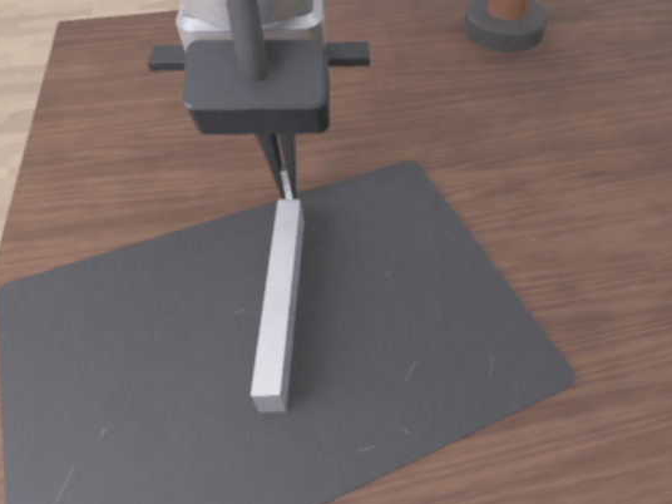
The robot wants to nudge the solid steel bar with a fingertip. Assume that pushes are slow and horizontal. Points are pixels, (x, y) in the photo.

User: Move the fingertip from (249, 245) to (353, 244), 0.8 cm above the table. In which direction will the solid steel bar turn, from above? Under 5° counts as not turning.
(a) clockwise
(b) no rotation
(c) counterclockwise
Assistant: a
